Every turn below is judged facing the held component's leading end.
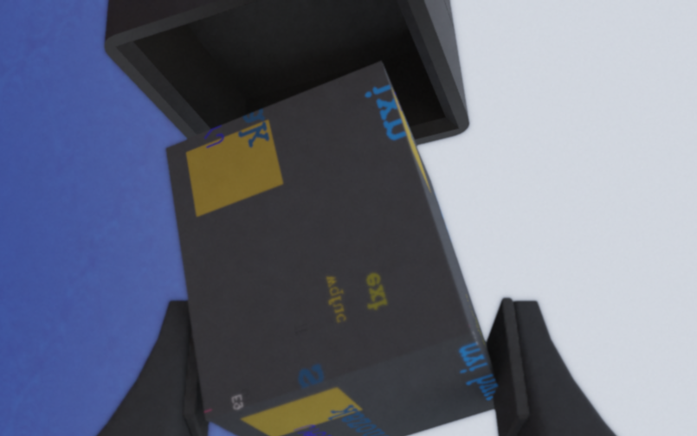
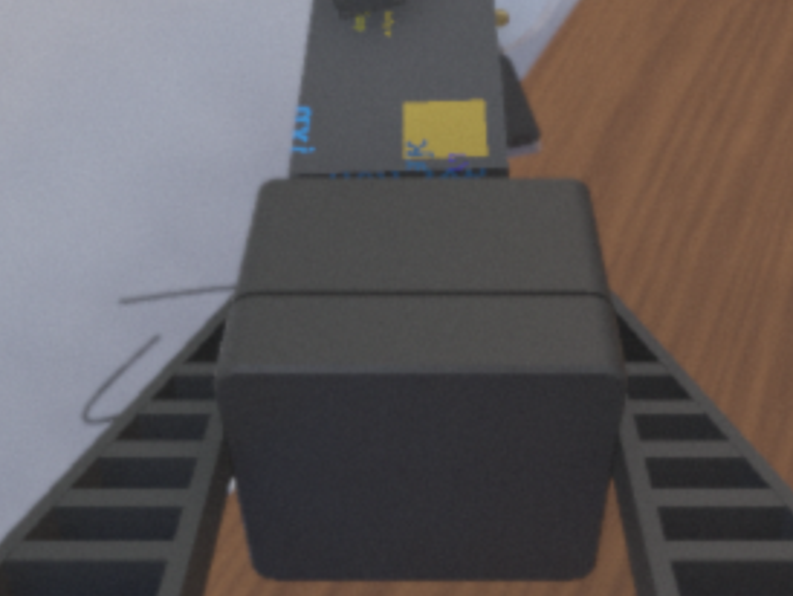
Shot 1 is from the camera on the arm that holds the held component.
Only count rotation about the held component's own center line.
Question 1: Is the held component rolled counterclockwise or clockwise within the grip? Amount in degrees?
19° clockwise
